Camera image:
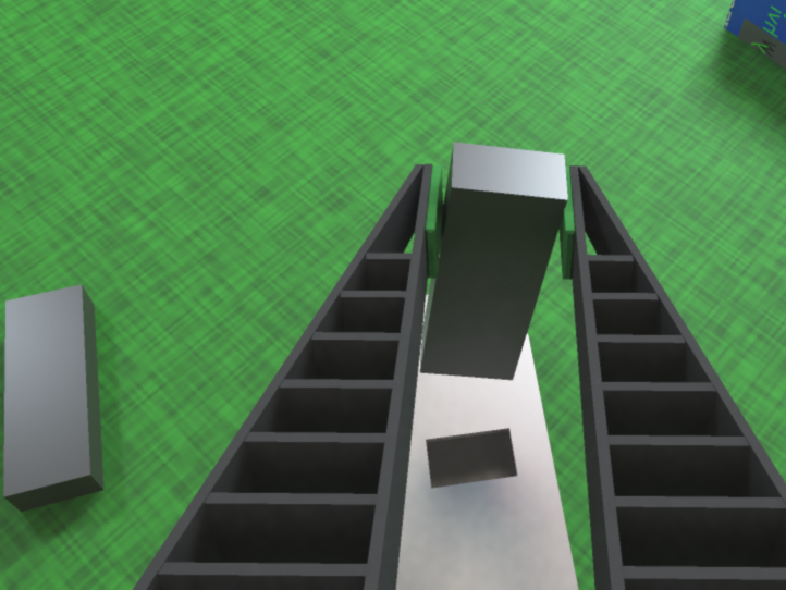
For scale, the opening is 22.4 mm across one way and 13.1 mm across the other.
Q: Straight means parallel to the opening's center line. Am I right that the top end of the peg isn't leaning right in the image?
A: No
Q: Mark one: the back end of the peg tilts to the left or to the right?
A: right
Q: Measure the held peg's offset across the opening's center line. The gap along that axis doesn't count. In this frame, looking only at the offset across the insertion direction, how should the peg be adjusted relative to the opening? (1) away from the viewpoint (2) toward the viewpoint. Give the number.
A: 2
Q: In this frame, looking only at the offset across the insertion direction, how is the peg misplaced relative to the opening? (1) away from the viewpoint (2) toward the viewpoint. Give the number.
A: 1
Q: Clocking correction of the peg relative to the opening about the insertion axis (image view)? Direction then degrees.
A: CCW 10 deg
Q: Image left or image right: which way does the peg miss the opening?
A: Image left
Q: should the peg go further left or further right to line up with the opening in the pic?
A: further right
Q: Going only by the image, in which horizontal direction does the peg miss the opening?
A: Leftward
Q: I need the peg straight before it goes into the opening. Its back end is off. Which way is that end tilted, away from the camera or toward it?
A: Away from the camera.
